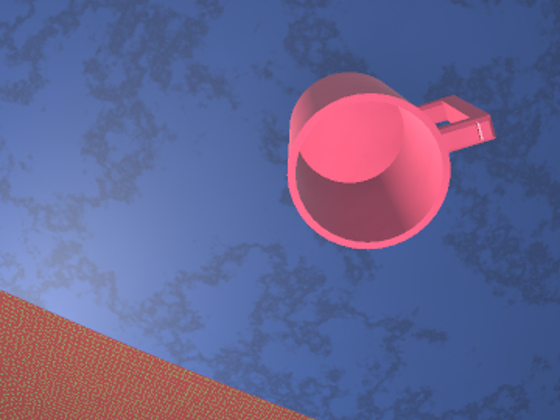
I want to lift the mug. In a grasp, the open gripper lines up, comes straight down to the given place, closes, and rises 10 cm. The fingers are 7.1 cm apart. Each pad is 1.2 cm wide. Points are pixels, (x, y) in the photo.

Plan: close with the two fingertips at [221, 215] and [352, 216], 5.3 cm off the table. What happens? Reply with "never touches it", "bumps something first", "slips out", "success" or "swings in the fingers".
bumps something first
